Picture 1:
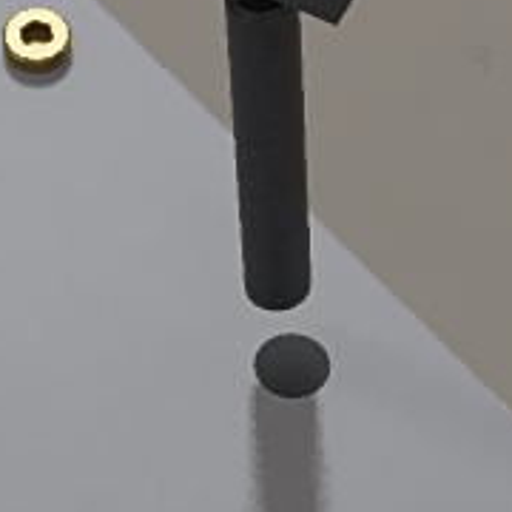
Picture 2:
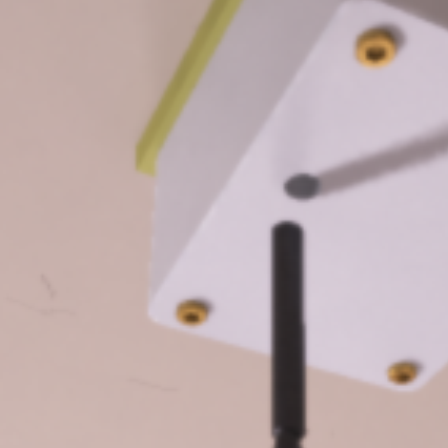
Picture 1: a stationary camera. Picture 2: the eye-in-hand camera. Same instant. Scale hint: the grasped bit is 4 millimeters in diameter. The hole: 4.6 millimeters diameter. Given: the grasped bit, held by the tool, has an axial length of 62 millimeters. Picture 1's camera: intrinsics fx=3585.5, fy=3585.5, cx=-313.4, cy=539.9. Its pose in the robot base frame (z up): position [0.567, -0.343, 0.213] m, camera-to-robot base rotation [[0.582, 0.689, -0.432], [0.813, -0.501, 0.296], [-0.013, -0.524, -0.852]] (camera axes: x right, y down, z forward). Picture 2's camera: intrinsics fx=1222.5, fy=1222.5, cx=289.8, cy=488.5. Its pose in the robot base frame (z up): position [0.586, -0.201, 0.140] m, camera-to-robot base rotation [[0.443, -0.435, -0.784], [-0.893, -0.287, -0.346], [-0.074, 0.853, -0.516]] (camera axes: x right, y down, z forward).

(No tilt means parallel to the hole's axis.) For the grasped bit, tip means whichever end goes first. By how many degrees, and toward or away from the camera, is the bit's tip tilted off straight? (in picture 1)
2 degrees, toward the camera.

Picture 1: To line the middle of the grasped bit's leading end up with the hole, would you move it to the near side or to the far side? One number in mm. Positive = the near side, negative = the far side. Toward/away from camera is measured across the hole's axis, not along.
+2.5

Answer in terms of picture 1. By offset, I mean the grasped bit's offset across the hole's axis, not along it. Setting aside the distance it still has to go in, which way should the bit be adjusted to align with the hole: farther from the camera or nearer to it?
Nearer

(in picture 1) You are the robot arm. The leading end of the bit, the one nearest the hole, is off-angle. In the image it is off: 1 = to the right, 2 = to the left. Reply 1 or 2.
1

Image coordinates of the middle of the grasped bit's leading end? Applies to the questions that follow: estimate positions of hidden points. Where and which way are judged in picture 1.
[278, 287]

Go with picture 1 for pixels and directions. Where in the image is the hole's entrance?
[292, 365]

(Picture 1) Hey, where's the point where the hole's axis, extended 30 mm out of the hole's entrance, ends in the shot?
[326, 74]

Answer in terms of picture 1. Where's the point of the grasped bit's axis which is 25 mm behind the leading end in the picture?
[263, 25]

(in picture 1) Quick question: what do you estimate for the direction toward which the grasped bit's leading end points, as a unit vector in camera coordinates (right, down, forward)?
[0.17, 0.51, 0.84]

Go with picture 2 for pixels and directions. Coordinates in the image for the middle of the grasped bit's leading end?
[287, 228]

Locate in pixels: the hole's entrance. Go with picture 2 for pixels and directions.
[303, 187]

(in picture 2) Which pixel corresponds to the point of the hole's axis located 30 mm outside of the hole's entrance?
[306, 394]

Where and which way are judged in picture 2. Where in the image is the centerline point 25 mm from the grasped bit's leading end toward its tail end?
[288, 412]

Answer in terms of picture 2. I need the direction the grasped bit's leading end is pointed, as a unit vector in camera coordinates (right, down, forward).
[-0.01, -0.92, 0.40]

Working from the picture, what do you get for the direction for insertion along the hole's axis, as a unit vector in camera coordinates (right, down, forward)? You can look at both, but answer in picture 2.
[-0.01, -0.88, 0.48]

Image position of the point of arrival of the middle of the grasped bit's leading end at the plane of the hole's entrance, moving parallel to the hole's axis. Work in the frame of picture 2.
[287, 199]

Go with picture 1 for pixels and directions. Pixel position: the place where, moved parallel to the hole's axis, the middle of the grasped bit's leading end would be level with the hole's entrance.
[273, 328]
